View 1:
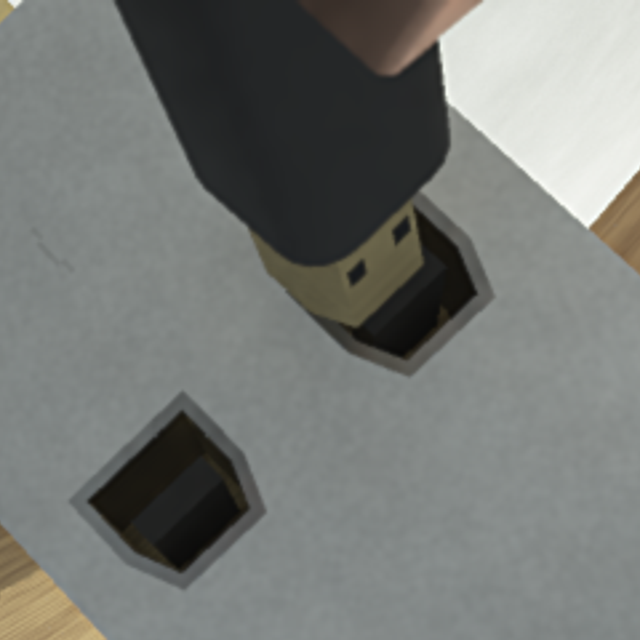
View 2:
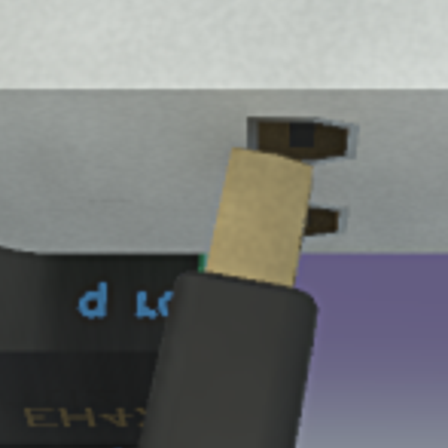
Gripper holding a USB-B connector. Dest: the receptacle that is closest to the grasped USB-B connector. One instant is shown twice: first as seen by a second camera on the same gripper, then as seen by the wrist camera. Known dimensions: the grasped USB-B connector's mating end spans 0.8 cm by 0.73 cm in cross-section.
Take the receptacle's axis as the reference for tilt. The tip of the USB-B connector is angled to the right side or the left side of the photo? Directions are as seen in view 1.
It is angled to the right side.
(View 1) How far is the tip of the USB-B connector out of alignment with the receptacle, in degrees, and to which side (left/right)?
7 degrees, right
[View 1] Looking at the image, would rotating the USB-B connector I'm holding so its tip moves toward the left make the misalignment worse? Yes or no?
No
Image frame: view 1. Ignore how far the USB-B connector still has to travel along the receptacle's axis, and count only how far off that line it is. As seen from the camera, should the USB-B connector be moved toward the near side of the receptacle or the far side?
near
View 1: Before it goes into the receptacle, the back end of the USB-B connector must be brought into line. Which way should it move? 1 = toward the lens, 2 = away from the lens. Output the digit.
1
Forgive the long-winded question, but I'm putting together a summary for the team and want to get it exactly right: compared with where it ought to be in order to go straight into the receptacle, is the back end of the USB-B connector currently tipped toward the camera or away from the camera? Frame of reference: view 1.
Away
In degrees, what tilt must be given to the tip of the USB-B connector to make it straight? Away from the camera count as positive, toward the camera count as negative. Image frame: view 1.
+7°
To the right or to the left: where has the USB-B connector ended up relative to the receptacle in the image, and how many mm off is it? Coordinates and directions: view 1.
To the left, 3.0 mm
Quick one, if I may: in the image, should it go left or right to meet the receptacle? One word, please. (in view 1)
right
